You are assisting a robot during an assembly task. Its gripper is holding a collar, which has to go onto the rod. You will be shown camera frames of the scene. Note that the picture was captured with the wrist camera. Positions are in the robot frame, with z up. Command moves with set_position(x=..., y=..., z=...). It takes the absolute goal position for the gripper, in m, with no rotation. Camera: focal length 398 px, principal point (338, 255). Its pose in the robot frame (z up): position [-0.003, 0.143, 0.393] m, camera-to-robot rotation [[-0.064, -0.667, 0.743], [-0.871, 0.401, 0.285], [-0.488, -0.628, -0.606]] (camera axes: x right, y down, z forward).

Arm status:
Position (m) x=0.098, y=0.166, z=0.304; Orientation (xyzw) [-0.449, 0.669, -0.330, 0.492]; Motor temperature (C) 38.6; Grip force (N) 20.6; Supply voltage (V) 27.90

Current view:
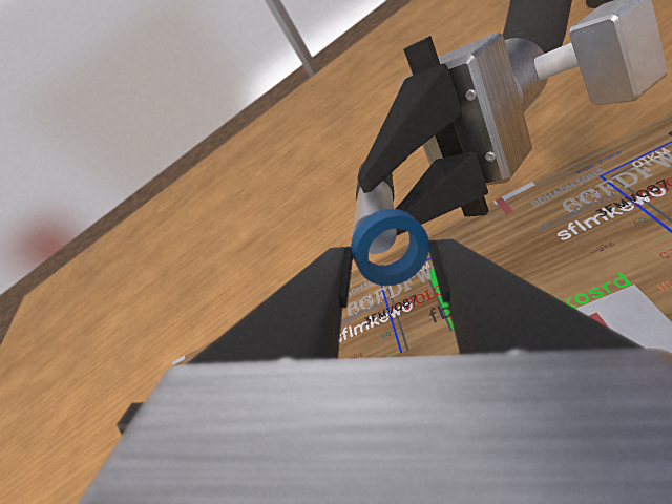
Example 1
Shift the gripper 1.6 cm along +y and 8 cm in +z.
set_position(x=0.098, y=0.182, z=0.384)

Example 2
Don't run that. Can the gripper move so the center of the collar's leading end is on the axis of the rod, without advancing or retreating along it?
set_position(x=0.098, y=0.171, z=0.304)
